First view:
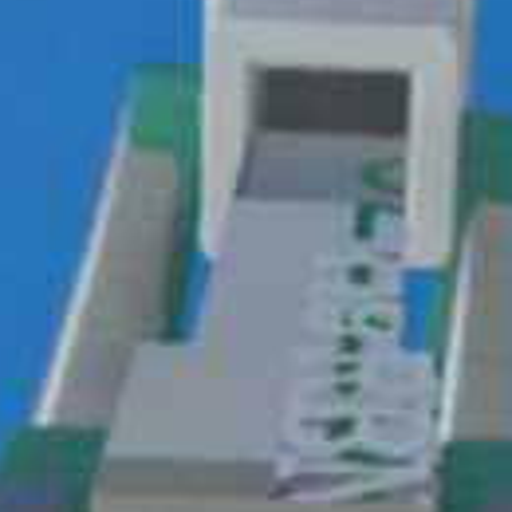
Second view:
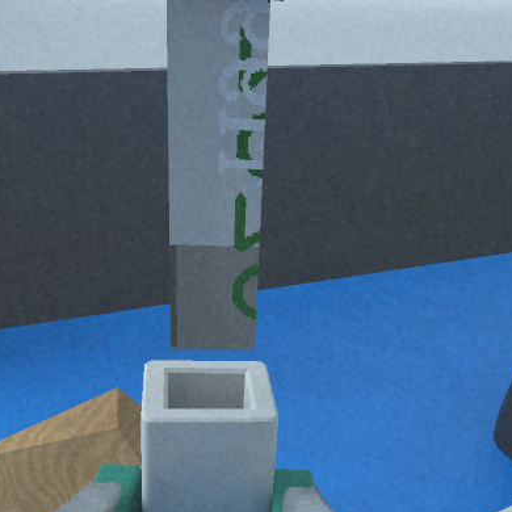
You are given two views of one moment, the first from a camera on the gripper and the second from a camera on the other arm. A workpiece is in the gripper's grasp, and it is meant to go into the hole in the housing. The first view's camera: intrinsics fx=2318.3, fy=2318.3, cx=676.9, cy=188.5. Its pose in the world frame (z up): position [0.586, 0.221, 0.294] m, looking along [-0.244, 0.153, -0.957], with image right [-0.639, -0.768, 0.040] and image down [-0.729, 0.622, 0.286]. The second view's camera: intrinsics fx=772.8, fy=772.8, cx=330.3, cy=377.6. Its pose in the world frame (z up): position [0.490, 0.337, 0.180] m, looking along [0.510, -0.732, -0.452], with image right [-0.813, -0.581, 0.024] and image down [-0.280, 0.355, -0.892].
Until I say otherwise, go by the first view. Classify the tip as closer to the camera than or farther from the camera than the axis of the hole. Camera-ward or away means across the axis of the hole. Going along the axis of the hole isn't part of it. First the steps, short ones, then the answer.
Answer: The first view: tip at [327, 207], hole at [331, 147]
The second view: tip at [211, 333], hole at [208, 387]
Let g be the gap along the axis, d the offset away from the first view's camera, and s the offset to the right in the first view
s ≈ 0.1 mm
In the first view it looks 4.2 mm out along the axis: 0.28 g + 0.96 d = 4.2
In the second view it looks 7.5 mm out along the axis: 0.89 g - 0.46 d = 7.5
Solving: g = 9.3 mm, d = 1.7 mm
So: farther
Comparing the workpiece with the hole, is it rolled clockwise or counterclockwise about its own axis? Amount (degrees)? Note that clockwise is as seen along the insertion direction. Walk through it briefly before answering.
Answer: Across its tip, its midline runs from [255, 204] to [399, 210]
Matched to the hole, that would run from [255, 204] to [399, 210]
So it's rolled about 0°
So: 0°
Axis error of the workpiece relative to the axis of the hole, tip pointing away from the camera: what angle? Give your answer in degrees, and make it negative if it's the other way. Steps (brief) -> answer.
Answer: If it were straight, the workpiece would be seen about 18° from end-on
It's seen about 20° from end-on
Its tail end leans 20 - 18 = 2° farther from the camera, so its tip points closer to the camera
So: -2
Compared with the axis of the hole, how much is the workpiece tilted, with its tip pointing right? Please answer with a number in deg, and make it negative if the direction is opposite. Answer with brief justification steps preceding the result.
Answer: Tip at [327, 207]
30 mm back along its center line: [302, 377]
If it were straight, that would be at [312, 362]
The difference has a component of 8.1 px left
At about 17.25 px/mm, that's 8.1 / 17.25 = 0.5 mm
Its tail end leans asin(0.5 / 30) = 1° that way, so its tip points right
So: 1
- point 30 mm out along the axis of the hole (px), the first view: [317, 281]
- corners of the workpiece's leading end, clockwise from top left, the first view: [256, 136], [401, 142], [396, 276], [253, 271]
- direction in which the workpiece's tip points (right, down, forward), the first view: [-0.09, -0.33, 0.94]
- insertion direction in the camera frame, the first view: [-0.11, -0.30, 0.95]
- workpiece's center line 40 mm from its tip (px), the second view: [216, 20]
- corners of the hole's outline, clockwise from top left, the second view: [168, 369], [245, 370], [252, 406], [167, 406]
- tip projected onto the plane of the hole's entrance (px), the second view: [209, 392]
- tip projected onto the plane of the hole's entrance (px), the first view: [331, 169]
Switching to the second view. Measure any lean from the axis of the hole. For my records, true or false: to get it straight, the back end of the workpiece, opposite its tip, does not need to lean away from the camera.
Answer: False
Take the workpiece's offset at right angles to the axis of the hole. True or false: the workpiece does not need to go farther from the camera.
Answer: False
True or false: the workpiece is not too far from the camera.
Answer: True
